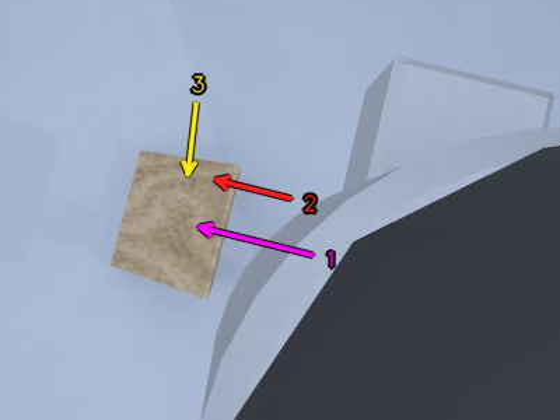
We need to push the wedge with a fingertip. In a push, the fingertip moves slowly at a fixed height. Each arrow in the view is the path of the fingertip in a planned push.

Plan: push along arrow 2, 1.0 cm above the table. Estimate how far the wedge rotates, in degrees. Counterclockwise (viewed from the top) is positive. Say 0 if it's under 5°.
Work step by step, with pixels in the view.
The push goes from [290, 198] to [216, 180].
In the view, it goes mostly left.
The center of mass is at [187, 223].
The push's line passes above the center of mass.
Pushing left, above the center of mass, turns it counterclockwise.
Answer: 16
